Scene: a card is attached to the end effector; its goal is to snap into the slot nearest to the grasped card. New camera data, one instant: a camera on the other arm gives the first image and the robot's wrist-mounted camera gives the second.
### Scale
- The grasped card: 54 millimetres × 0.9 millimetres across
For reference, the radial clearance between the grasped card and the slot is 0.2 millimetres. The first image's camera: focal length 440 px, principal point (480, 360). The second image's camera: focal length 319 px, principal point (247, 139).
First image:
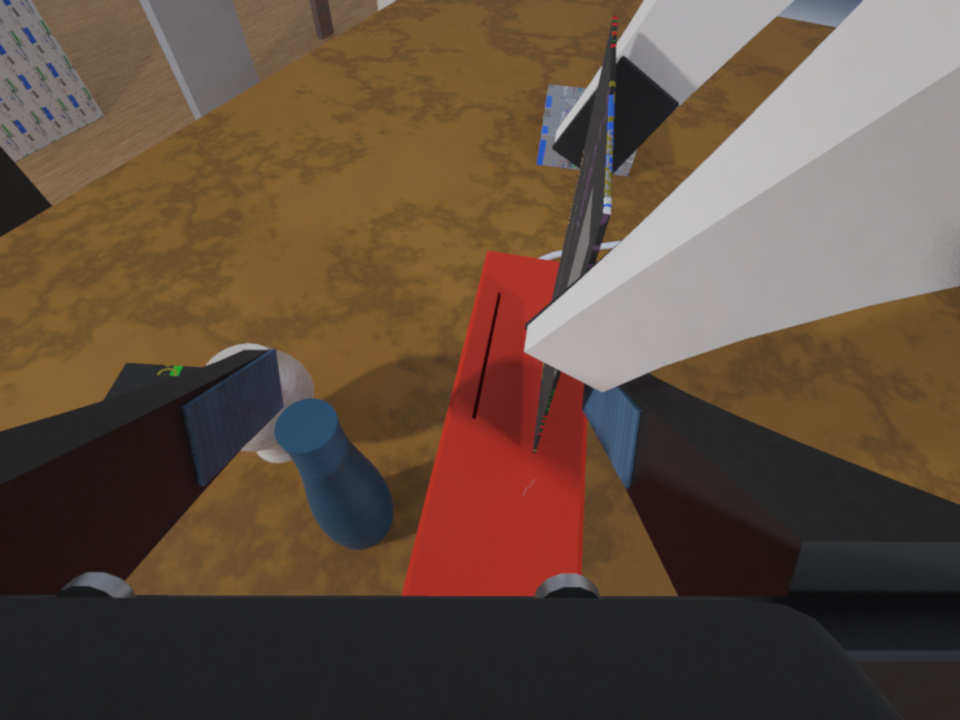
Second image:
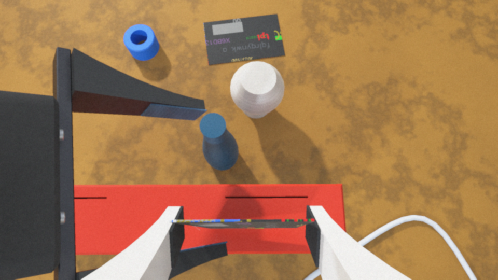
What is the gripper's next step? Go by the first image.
Swing the card's top 4 deg away from the viewer, pivoting on its lower end. Move the card 1.94 cm to the left and 0.88 cm away from the viewer. Then guide it straight in.
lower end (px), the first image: (543, 373)
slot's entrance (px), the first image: (488, 349)
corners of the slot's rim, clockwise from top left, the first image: (497, 294), (501, 294), (476, 416), (472, 415)
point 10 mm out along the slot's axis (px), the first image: (490, 330)
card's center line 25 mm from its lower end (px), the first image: (554, 327)
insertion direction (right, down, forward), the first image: [-0.05, 0.57, 0.82]
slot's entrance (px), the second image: (266, 197)
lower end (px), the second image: (252, 227)
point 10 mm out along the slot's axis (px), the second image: (267, 195)
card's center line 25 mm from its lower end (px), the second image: (250, 226)
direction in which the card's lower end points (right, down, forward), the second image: [0.07, 0.29, 0.95]
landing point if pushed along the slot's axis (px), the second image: (252, 227)
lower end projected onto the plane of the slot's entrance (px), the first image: (540, 381)

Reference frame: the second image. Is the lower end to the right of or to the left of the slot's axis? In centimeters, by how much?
left, 0.93 cm

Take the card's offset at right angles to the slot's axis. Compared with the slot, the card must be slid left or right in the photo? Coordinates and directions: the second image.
Right
